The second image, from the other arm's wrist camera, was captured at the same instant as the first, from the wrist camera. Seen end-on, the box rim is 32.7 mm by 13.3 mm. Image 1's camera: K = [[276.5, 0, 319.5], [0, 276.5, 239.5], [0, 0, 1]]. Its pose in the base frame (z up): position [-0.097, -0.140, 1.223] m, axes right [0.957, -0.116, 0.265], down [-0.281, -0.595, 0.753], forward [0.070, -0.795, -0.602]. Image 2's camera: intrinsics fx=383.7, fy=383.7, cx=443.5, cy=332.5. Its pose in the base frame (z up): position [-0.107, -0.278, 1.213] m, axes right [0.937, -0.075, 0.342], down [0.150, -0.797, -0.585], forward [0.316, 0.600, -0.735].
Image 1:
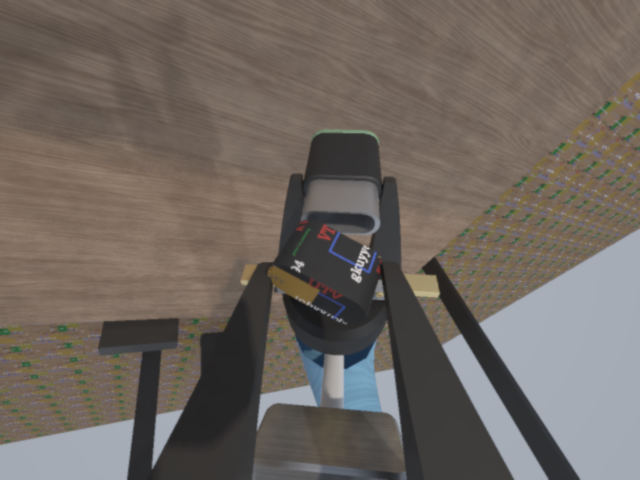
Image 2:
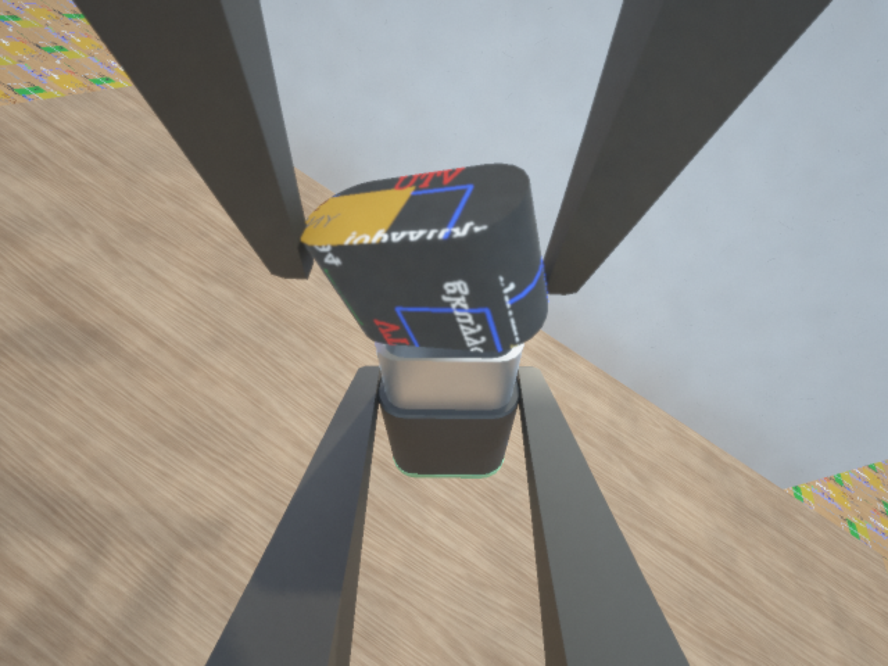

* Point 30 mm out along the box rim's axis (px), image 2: x=449, y=216
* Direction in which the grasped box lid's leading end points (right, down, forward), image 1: [0.38, -0.69, 0.62]
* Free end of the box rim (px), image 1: x=340, y=223

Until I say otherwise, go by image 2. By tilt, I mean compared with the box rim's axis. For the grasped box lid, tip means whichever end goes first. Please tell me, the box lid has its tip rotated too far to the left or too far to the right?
Too far to the right.
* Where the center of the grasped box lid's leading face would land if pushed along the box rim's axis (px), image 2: x=448, y=347
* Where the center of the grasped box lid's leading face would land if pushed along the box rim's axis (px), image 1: x=339, y=228
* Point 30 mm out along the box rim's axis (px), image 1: x=336, y=285

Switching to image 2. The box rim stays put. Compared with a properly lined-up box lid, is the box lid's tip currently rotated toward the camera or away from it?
The tip is rotated 2.3° toward the camera.

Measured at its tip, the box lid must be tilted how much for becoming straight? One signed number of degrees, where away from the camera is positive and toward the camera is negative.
+2.3°
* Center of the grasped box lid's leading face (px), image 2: x=448, y=311

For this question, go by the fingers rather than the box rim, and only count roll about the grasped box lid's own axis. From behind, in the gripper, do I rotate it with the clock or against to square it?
against

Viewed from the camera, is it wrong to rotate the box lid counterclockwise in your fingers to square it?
No

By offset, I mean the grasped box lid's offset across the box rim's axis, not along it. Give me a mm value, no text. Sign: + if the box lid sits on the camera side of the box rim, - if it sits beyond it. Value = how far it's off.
3.0

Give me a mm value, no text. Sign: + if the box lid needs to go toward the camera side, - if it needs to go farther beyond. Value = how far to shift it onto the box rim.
-3.0
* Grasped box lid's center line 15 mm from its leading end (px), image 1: x=324, y=277

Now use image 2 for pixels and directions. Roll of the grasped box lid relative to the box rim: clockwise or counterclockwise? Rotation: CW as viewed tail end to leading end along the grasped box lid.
Clockwise

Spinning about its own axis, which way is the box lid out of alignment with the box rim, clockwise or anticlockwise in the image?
It's out clockwise.
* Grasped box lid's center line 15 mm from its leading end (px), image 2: x=422, y=249
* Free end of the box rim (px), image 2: x=449, y=336
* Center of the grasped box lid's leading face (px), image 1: x=338, y=248
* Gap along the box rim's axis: 11.0 mm

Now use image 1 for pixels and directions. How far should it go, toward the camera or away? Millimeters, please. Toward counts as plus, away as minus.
+3.0 mm
